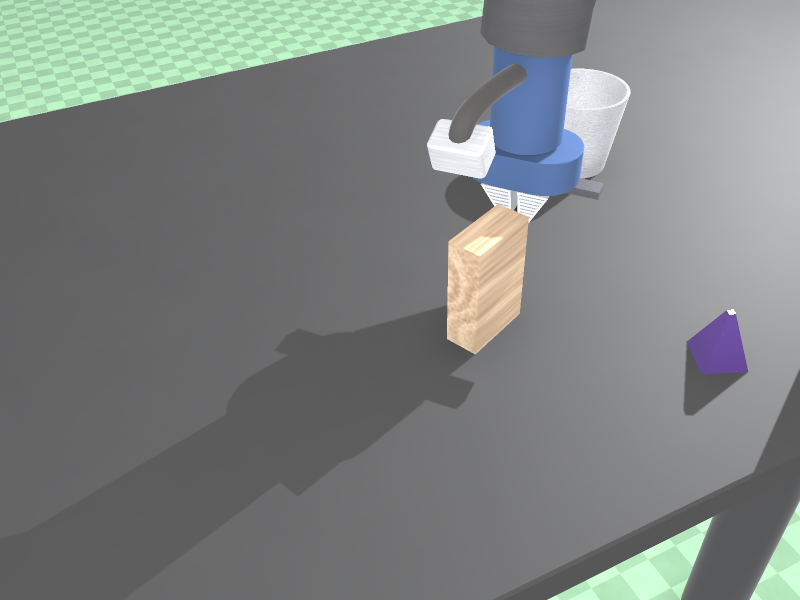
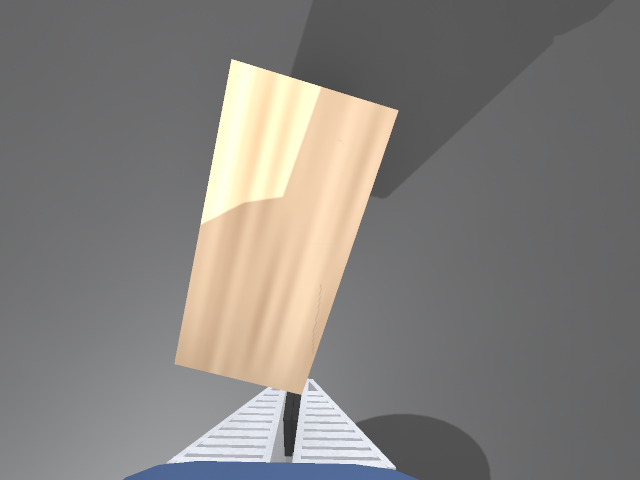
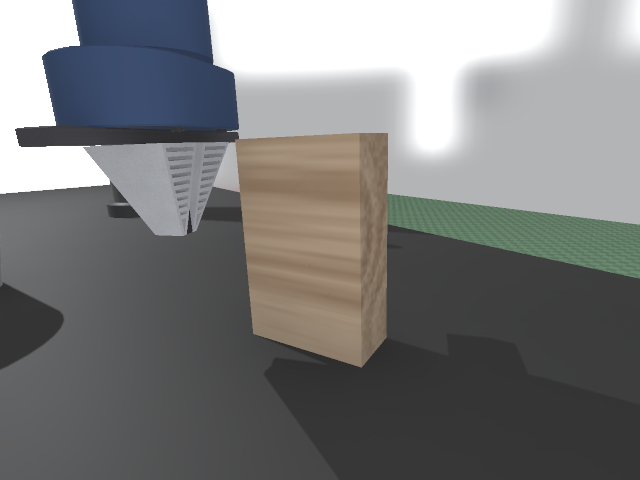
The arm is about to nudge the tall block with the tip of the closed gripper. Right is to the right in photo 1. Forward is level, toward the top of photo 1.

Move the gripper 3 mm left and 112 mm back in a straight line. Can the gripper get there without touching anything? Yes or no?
No
